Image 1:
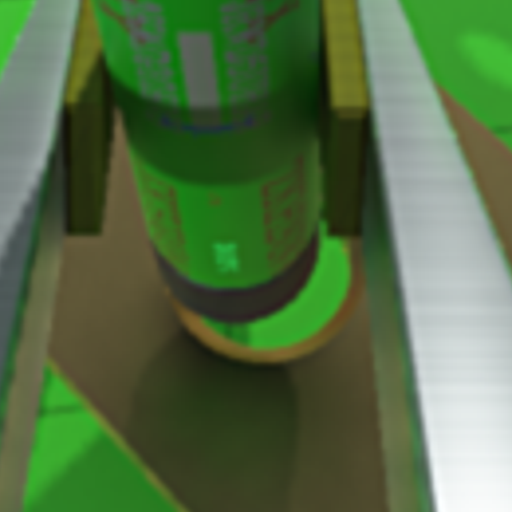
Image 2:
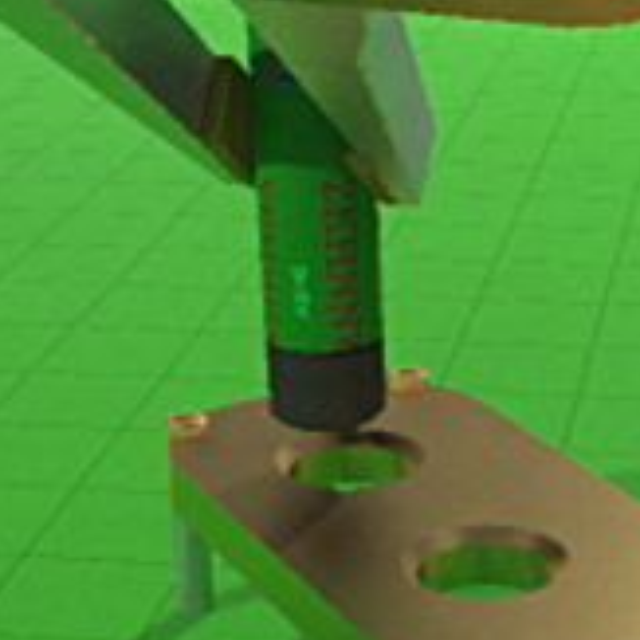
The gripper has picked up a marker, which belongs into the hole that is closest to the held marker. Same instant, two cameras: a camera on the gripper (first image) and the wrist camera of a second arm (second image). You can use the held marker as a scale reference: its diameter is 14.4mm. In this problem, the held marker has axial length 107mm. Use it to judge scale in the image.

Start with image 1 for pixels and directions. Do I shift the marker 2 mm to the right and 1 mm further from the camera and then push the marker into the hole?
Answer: Yes. It's already straight, so go ahead.
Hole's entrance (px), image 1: (266, 256)
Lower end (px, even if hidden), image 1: (238, 244)
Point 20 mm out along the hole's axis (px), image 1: (262, 175)
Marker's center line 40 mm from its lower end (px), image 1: (213, 46)
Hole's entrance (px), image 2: (350, 457)
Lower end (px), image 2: (328, 413)
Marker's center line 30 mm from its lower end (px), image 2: (316, 175)
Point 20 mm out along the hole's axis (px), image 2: (345, 303)
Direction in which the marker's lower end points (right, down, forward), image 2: [0.02, 0.93, 0.37]
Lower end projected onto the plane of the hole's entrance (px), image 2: (330, 458)
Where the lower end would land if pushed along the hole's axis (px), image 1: (239, 266)
